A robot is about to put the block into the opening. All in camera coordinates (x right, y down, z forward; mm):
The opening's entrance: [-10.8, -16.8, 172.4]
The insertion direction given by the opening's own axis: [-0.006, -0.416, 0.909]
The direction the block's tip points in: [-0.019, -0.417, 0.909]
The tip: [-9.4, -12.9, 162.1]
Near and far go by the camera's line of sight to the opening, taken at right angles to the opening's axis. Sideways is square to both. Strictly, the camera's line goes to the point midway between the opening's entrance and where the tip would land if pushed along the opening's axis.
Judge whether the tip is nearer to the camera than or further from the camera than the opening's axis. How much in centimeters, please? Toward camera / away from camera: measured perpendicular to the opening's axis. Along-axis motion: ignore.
0.1 cm nearer
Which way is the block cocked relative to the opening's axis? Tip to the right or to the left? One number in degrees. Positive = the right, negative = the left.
-0.7
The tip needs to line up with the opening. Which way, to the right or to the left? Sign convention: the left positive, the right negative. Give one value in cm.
0.1
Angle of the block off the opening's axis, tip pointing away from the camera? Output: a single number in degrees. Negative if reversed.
0.0
